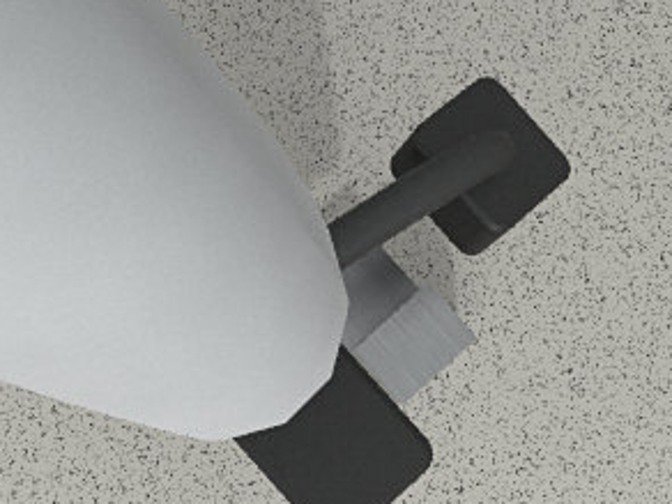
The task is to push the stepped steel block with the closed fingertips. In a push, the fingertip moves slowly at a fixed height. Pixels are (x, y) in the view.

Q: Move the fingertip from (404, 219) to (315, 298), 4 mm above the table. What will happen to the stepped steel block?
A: It slides, and turns counterclockwise by about 50° (seen from above).
